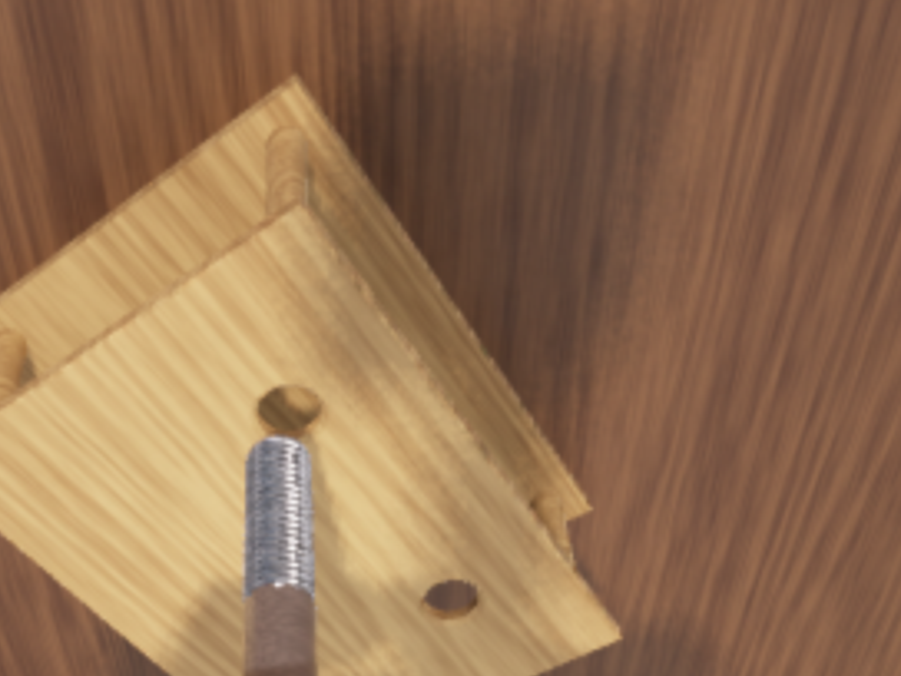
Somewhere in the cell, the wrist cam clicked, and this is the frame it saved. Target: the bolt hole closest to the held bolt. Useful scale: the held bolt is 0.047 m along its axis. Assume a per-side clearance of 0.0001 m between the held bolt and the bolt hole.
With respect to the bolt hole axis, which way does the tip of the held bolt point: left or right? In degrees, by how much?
0 deg
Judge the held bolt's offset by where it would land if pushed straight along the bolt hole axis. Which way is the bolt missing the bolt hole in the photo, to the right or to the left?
It's missing it to the left.
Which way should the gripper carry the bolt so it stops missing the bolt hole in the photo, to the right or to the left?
It should carry it to the right.
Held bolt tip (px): [278, 460]
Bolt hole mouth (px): [289, 416]
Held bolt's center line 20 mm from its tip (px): [279, 577]
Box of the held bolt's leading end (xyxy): [246, 434, 310, 485]
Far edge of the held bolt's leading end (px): [278, 485]
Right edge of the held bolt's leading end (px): [310, 460]
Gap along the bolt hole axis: 9.3 mm
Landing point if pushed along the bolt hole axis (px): [278, 412]
